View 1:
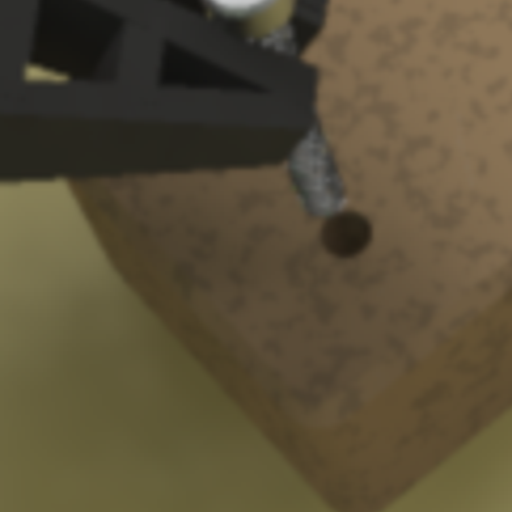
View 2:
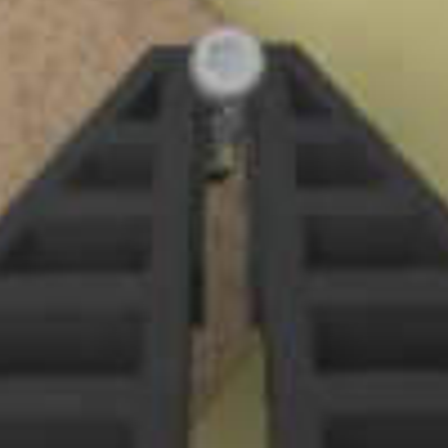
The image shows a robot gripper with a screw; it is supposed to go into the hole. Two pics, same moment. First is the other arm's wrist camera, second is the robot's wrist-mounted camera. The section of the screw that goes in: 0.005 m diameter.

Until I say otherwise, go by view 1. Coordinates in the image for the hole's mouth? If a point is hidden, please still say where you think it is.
[346, 233]
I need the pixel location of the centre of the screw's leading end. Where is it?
[322, 197]
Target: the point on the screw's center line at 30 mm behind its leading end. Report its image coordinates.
[255, 12]
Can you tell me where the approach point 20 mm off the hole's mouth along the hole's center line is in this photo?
[308, 119]
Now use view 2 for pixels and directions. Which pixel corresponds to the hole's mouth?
[214, 160]
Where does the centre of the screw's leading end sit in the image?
[219, 151]
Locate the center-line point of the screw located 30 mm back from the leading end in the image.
[226, 76]
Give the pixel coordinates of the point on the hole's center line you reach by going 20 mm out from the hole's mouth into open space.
[213, 116]
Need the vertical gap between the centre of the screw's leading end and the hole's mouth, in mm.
7.9 mm
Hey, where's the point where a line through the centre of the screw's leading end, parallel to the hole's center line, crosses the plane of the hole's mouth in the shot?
[220, 167]
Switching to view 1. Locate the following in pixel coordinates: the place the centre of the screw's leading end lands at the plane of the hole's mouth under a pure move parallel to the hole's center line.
[337, 239]
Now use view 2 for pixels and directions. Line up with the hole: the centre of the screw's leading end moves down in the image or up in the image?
up
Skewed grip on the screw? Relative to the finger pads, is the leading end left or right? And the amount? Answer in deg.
left, 2°
